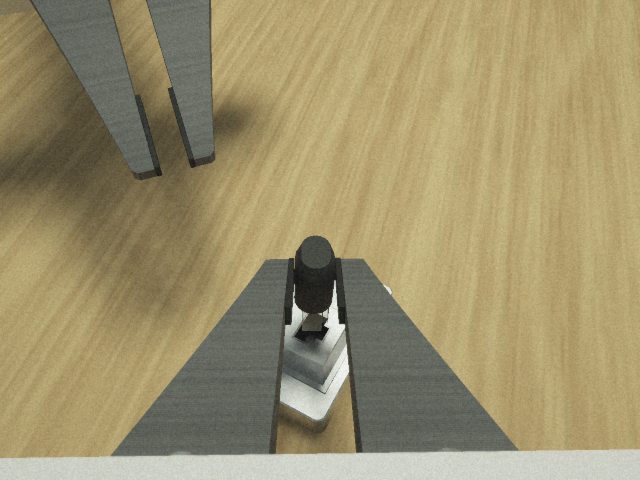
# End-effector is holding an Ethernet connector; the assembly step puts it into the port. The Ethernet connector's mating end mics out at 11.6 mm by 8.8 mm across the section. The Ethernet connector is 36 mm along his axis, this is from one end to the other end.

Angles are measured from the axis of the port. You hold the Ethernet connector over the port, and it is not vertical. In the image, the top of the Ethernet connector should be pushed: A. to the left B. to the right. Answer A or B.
A
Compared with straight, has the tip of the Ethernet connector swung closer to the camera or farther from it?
closer
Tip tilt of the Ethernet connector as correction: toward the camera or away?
As correction, the tip should be tilted 2° away from the camera.
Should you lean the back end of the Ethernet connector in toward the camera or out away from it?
toward
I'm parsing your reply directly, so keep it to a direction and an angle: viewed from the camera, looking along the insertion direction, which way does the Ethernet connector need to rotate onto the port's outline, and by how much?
clockwise 29°
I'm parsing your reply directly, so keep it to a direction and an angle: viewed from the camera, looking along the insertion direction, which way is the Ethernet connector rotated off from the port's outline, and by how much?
counterclockwise 29°
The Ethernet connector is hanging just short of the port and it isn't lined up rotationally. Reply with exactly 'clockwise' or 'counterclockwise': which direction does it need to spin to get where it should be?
clockwise
